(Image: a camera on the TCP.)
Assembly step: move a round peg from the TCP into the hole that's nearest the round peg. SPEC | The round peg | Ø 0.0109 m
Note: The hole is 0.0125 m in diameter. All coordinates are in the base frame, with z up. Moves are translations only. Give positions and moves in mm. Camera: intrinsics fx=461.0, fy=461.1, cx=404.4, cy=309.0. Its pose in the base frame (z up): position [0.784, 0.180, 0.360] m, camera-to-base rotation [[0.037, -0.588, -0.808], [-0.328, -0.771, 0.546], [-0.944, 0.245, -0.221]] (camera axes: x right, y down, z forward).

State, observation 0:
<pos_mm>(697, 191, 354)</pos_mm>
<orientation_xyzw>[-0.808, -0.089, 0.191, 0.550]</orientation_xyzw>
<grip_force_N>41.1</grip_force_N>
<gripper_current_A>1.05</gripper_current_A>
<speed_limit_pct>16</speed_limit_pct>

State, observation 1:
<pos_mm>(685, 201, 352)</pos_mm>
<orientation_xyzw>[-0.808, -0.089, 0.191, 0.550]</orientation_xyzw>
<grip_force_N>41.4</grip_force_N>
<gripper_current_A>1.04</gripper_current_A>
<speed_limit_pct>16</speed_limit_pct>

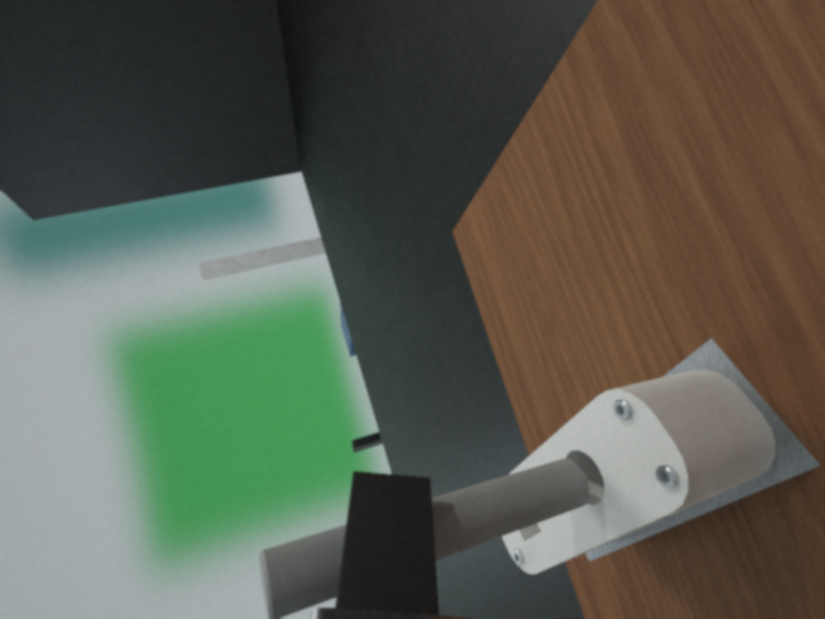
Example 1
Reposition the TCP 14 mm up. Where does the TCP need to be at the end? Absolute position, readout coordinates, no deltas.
(685, 201, 366)
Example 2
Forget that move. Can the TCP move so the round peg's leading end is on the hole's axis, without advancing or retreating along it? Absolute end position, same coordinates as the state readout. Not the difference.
(685, 201, 352)
